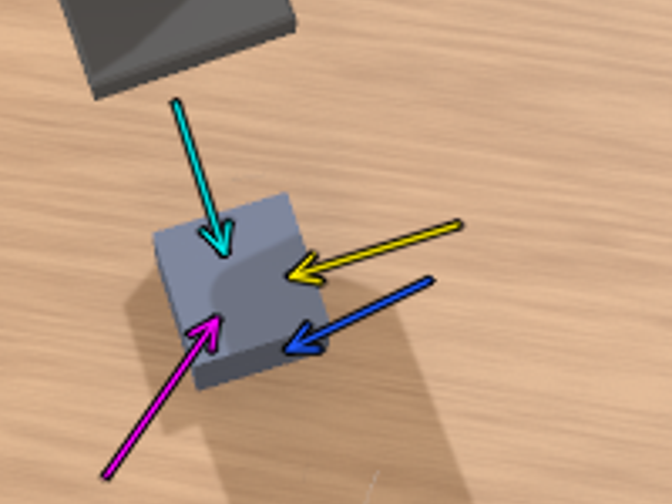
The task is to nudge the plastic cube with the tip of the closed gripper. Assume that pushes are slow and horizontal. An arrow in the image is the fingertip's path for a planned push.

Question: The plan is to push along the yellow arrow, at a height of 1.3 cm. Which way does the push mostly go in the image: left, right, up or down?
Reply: left

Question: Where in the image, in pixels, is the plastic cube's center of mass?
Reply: [241, 293]

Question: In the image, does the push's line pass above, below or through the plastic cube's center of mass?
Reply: Through it

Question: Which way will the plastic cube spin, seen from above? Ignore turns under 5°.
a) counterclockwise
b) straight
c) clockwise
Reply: b
